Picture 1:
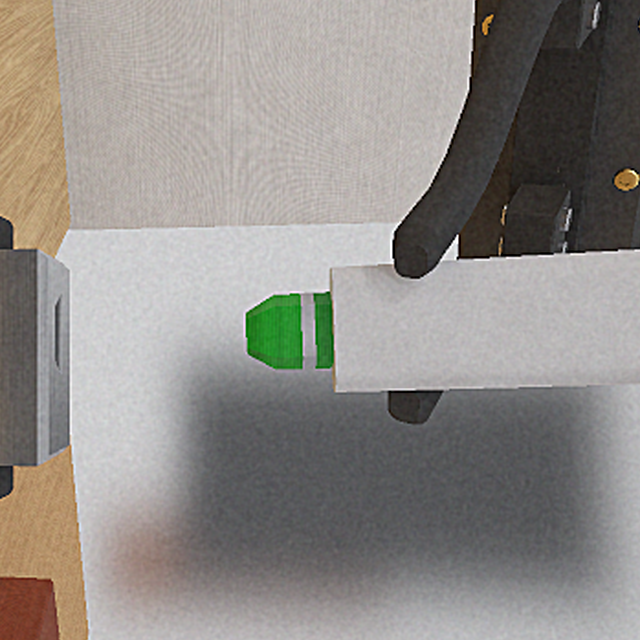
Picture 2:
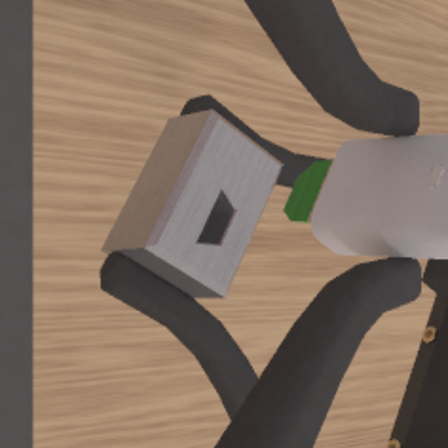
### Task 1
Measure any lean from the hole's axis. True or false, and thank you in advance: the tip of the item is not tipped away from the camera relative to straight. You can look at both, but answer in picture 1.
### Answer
False

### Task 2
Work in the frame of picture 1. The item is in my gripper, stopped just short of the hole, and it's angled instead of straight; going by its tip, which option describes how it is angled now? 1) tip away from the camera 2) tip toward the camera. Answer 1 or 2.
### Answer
1

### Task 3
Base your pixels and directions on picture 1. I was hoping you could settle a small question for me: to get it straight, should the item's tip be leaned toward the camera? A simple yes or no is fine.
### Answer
Yes

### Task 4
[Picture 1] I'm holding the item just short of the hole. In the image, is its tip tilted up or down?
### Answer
Down

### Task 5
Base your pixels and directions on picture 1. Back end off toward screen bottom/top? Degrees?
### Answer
Toward screen top, 2.2°

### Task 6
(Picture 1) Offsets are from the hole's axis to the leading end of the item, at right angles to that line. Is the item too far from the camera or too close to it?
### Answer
Too far from the camera, by 5 mm.

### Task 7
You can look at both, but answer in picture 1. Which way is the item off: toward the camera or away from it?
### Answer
Away from the camera, 5 mm.
